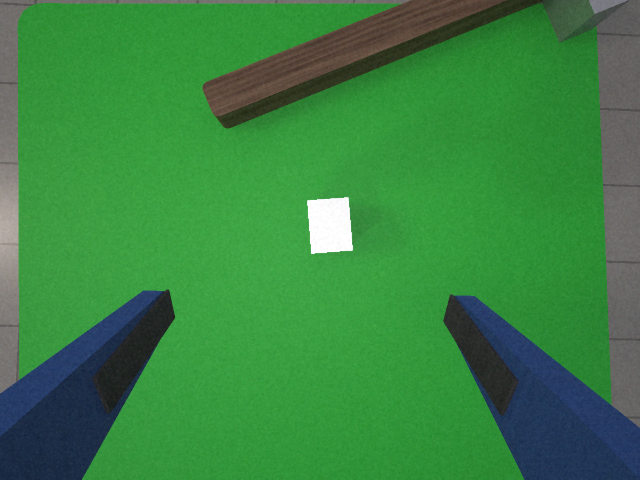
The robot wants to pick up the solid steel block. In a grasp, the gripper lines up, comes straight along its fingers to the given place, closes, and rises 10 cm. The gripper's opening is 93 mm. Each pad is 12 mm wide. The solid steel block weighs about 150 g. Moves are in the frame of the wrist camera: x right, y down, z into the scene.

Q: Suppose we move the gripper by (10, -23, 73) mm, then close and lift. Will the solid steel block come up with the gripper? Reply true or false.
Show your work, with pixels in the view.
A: Open fingertips: (252, 237) and (409, 240)
Their height above the table: 15 mm
Way in: clear.
The fingers overlap it by 16 mm from their tips.
Width at the pads: 23 mm
Once gripped, the pads press on it head-on.
Weight: about 150 g
Center of mass: (328, 227)
The pads can hold that.
Answer: true
